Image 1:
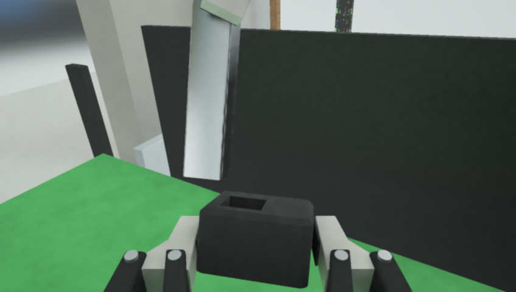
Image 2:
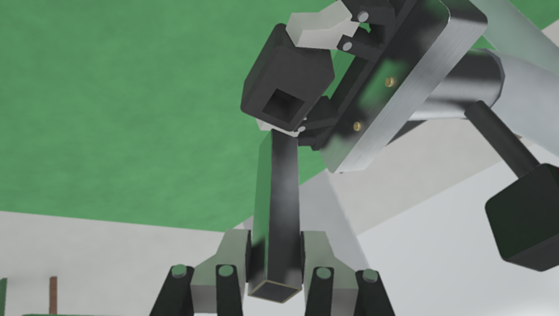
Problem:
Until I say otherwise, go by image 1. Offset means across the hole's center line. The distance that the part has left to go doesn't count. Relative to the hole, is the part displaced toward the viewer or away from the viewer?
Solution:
Toward the viewer

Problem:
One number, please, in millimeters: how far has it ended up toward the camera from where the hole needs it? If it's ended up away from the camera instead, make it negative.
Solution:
+1.5 mm

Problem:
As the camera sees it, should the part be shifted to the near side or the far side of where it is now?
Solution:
the far side

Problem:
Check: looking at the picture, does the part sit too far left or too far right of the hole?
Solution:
Too far left

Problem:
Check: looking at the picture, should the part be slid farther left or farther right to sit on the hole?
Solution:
Farther right

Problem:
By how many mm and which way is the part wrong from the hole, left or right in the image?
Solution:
15.0 mm left
